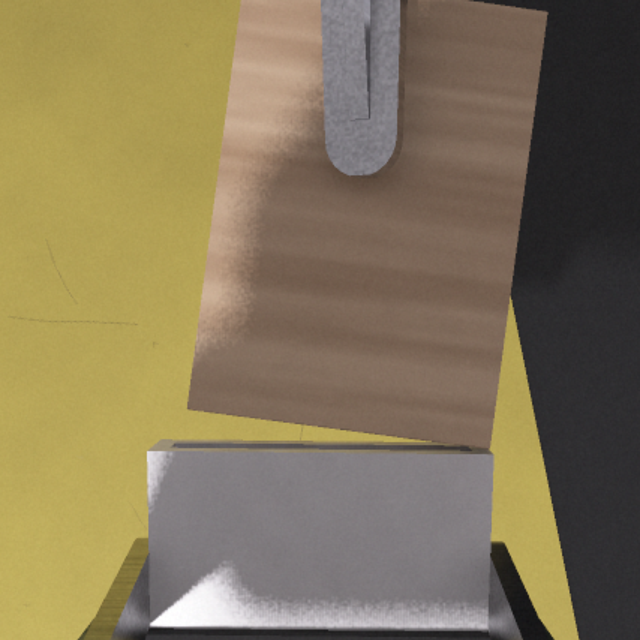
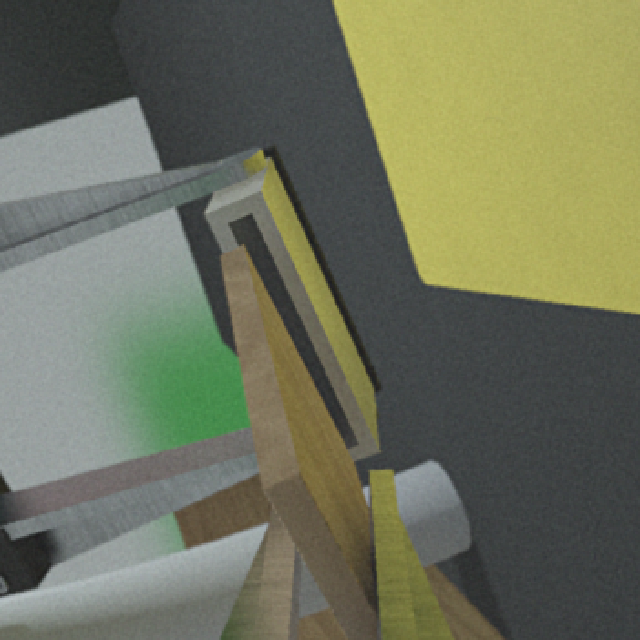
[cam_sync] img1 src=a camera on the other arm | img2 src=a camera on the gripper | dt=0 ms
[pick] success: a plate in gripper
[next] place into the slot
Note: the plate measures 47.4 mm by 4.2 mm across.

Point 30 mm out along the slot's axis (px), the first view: (322, 257)
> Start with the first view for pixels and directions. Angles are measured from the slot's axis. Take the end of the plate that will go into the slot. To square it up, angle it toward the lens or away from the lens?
Away from the lens
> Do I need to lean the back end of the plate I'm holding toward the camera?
Yes.
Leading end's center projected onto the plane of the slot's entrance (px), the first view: (338, 449)
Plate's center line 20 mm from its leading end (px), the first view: (355, 303)
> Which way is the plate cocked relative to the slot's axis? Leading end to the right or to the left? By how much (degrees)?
7° left
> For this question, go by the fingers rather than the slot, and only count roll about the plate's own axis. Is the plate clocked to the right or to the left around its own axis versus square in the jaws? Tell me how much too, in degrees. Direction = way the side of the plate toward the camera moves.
22° right
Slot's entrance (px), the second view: (296, 338)
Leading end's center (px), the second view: (290, 363)
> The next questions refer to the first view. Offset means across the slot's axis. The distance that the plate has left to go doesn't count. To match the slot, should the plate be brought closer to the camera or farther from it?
Farther
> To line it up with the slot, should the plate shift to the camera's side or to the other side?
the other side
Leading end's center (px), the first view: (338, 429)
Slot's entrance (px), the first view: (321, 446)
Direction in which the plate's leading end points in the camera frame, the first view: [-0.13, 0.99, 0.00]
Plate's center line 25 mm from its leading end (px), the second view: (311, 437)
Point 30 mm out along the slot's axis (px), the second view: (290, 414)
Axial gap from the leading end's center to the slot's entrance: 3.2 mm
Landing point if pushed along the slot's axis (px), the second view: (291, 356)
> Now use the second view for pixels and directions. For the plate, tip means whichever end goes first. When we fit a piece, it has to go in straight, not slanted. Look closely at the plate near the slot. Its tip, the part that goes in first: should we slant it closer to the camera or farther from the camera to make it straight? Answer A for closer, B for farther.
B
